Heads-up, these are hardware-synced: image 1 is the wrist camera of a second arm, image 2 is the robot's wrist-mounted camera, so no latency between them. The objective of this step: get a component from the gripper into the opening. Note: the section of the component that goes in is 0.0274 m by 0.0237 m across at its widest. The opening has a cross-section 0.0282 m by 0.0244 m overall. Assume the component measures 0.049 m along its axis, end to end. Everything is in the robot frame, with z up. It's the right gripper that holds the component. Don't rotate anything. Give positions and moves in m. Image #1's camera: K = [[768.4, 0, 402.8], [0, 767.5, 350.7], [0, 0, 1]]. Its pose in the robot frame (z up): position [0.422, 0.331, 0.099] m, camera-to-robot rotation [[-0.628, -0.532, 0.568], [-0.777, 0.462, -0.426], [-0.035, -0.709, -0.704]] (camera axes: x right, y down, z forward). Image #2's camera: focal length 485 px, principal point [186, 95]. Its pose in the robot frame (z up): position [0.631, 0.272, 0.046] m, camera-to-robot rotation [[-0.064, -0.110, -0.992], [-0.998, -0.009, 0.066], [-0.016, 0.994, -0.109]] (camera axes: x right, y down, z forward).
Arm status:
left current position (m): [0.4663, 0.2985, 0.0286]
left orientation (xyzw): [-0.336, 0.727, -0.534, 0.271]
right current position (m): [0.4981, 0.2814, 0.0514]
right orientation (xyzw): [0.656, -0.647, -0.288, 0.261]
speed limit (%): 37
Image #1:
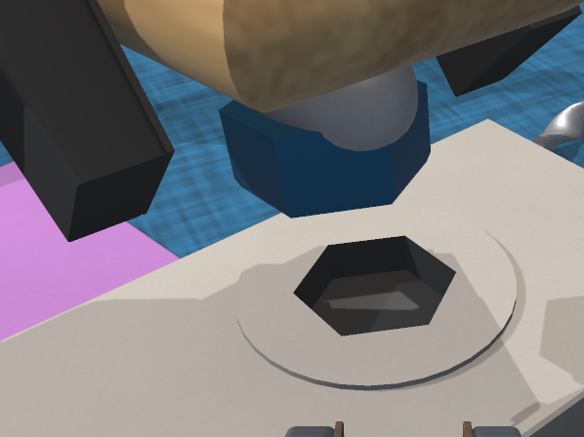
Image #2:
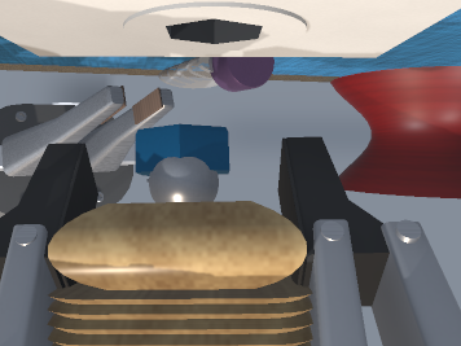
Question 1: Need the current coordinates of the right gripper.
[0.4981, 0.2814, 0.0514]

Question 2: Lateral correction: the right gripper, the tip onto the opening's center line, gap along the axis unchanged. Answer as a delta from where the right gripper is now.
[0.0037, -0.0080, 0.0000]
